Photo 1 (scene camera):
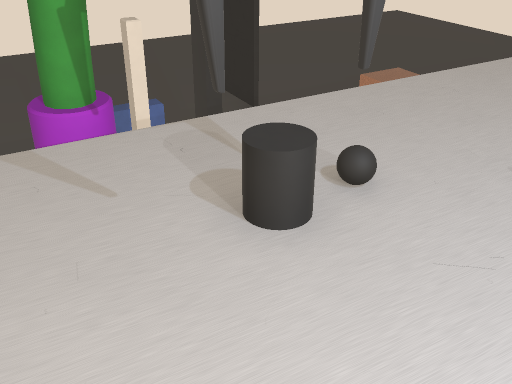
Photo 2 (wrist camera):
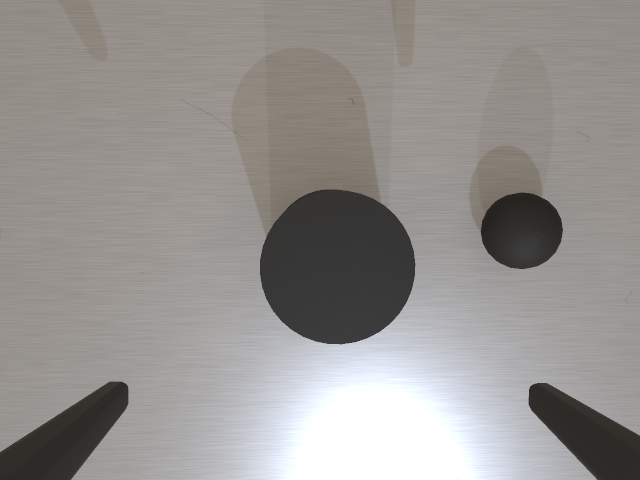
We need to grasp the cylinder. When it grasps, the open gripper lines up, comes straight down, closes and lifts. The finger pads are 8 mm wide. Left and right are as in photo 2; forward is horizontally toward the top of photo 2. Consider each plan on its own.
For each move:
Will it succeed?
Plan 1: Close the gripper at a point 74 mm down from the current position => No.
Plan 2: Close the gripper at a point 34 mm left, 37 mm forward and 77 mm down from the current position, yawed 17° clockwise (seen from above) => No.
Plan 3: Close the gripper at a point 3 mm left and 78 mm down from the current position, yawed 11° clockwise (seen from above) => No.
